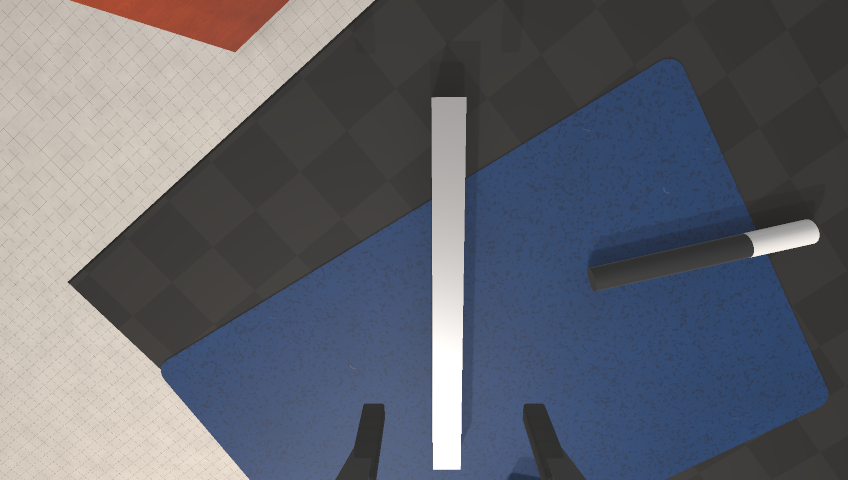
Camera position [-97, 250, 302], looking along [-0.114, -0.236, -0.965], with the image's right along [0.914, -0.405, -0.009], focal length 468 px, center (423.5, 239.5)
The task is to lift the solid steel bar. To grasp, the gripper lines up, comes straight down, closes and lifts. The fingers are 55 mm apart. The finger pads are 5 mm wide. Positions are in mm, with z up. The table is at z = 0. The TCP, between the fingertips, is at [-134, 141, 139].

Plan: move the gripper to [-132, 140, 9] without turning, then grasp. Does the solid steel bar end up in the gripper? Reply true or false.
true

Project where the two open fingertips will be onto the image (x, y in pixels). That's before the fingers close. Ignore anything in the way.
[405, 291] and [488, 291]

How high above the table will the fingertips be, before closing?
9 mm

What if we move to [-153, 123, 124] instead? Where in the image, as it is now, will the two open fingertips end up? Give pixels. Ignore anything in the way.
[366, 438] and [490, 438]

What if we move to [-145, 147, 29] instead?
[380, 301] and [468, 301]

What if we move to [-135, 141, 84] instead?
[392, 346] and [500, 346]

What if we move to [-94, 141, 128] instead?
[473, 361] and [607, 361]

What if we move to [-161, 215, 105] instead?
[262, 249] and [388, 249]

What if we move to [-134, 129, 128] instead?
[398, 417] and [527, 418]
